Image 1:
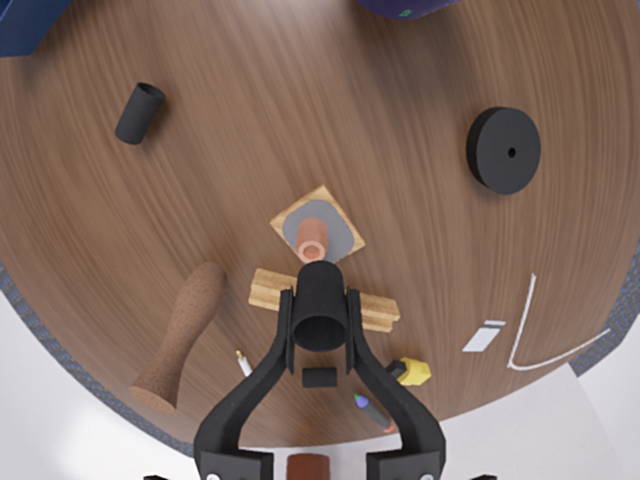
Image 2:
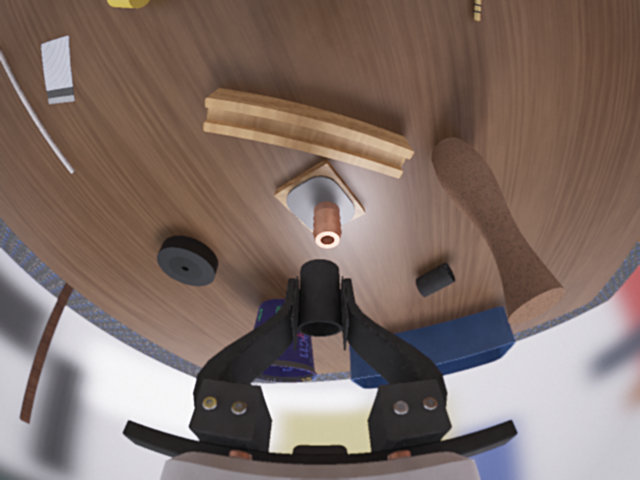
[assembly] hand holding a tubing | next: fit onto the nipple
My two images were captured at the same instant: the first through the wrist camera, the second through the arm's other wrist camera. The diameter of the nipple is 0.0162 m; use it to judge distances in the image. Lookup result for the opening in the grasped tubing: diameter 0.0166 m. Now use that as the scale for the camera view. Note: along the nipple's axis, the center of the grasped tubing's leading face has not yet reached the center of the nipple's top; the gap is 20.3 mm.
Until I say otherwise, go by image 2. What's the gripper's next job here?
Move the tubing 4 mm right and 1 mm to the far side. Then slide it straight on.
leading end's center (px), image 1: [320, 279]
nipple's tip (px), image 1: [311, 252]
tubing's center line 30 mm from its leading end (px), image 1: [319, 332]
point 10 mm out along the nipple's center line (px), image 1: [310, 264]
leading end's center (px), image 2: [319, 270]
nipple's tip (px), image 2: [327, 240]
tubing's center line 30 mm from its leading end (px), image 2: [320, 327]
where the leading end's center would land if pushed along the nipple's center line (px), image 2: [319, 239]
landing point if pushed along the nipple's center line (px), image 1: [320, 253]
